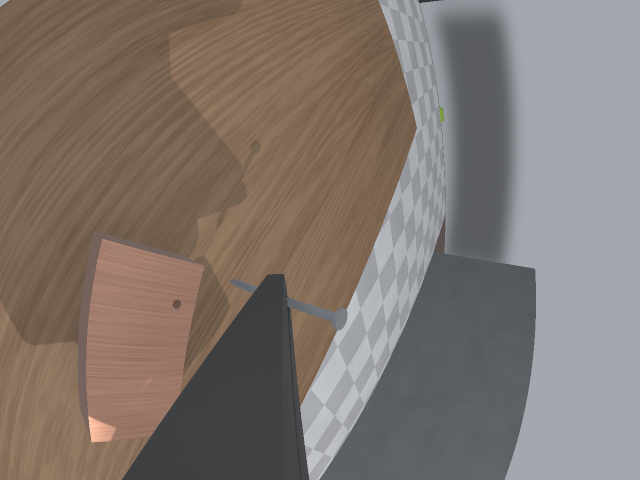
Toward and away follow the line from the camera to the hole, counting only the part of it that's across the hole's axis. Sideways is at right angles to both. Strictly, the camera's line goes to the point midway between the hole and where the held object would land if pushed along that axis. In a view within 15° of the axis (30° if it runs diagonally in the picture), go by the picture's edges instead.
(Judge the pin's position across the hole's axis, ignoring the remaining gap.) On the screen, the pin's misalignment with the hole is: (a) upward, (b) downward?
(a) upward
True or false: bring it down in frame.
True
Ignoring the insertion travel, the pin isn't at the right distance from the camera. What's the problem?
It's too far from the camera.
